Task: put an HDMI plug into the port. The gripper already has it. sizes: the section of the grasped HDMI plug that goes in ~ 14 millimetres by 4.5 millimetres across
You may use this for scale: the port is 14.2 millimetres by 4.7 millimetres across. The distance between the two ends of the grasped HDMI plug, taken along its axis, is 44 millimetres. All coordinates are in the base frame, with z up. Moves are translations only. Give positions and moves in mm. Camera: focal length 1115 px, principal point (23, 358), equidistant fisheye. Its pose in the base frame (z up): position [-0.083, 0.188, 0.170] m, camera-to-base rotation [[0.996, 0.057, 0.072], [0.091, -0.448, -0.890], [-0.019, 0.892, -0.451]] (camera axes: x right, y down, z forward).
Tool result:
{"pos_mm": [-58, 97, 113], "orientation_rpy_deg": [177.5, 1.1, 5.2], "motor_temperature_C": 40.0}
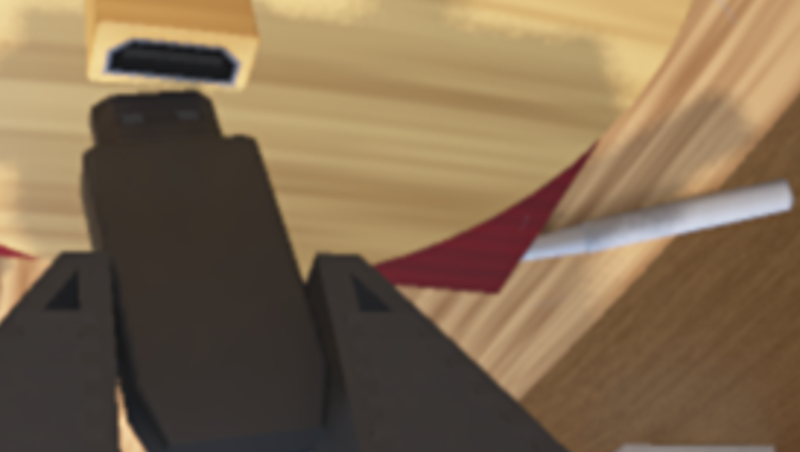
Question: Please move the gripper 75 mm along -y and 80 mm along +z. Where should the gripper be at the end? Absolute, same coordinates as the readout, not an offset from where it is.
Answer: [-58, 22, 193]

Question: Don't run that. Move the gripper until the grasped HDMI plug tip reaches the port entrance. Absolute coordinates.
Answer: [-56, 102, 110]
